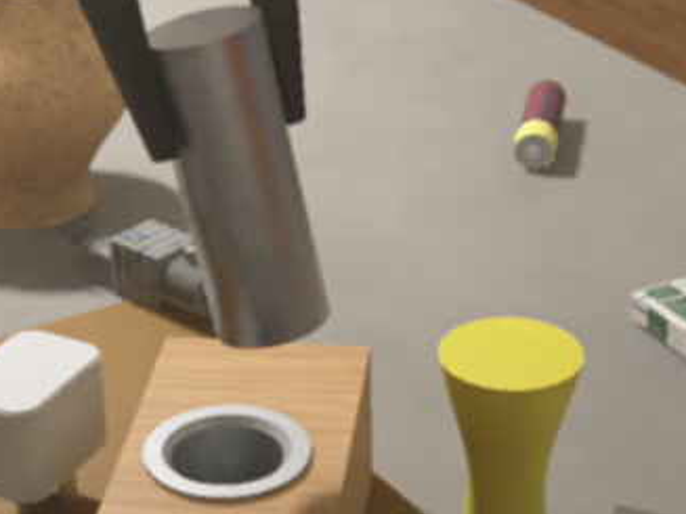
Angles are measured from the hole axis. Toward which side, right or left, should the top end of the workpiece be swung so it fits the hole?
right
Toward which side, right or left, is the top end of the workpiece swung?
left
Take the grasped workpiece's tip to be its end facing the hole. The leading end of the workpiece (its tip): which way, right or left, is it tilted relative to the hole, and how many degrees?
Right, 11°
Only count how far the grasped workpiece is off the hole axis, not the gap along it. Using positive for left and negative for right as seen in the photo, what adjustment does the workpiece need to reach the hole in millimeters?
+12.1 mm
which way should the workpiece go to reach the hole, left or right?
left
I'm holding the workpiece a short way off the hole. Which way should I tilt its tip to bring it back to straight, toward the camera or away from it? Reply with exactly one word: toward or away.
away
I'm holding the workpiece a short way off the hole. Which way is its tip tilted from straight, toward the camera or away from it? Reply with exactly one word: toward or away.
toward
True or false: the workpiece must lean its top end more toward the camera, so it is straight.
True
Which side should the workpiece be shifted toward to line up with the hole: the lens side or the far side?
the lens side
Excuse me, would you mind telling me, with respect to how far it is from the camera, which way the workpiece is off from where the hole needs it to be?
Too far from the camera
